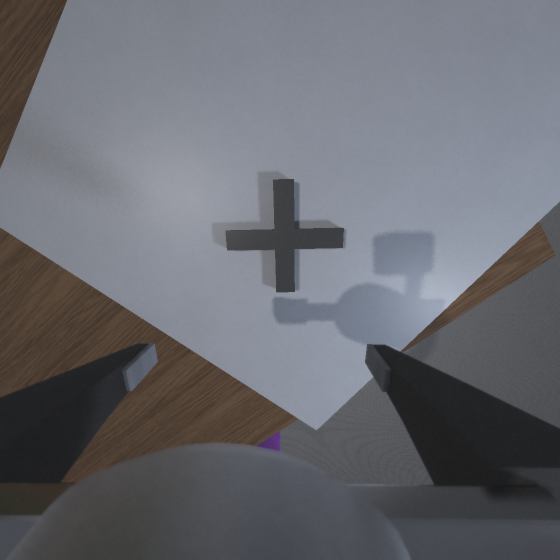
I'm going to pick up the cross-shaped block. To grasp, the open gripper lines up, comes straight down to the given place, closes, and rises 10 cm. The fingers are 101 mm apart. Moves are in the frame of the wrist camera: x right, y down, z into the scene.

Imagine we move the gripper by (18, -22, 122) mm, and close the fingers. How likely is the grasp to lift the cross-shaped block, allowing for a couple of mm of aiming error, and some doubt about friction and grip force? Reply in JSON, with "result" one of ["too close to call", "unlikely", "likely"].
{"result": "too close to call"}
